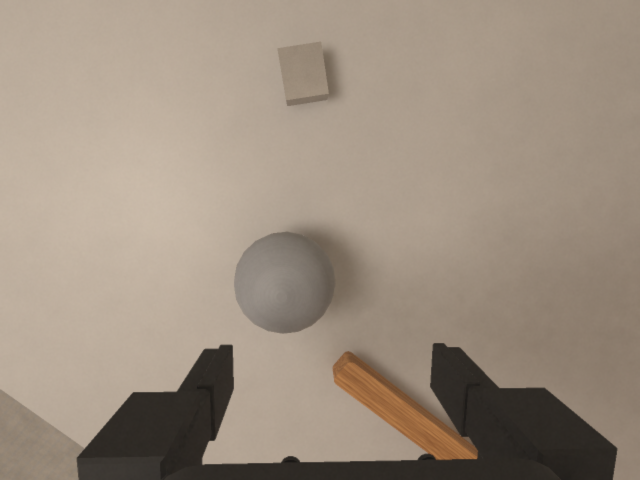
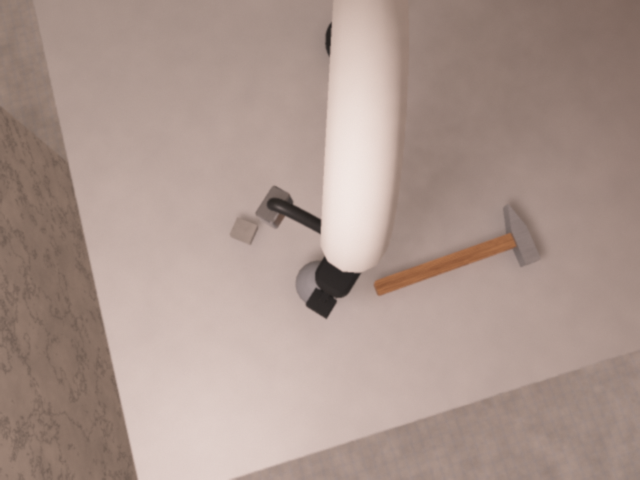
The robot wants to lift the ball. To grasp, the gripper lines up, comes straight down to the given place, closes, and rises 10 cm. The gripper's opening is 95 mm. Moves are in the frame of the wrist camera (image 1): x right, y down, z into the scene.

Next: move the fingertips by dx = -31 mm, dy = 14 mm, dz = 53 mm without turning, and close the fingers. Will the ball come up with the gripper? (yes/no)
no
